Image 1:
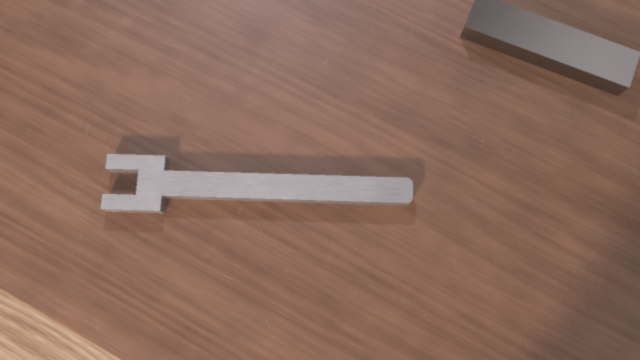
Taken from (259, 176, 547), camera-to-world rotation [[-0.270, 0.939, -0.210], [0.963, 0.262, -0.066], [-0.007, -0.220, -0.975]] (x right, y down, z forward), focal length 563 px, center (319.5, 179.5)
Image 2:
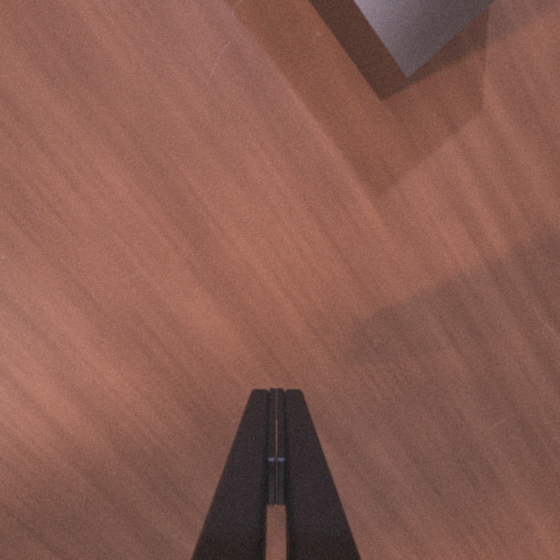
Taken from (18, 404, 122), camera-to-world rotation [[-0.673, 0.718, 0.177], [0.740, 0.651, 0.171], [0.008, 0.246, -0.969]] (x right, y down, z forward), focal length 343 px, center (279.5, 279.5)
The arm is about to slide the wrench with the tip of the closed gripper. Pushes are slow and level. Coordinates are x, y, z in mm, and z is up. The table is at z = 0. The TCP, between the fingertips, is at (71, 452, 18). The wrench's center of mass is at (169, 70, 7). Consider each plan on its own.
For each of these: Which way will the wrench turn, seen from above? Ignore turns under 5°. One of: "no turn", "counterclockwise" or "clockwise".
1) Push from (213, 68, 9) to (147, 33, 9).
clockwise
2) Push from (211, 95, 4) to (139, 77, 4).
counterclockwise
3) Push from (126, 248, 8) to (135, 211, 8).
no turn
